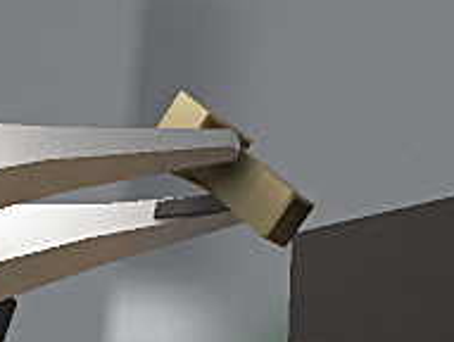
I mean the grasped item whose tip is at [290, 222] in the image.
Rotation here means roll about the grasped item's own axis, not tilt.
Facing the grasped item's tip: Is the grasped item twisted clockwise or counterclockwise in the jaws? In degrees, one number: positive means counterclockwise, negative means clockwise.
+31
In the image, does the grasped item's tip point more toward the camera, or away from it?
Toward
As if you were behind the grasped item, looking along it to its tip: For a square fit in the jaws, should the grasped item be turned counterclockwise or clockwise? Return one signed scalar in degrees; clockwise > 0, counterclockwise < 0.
-31
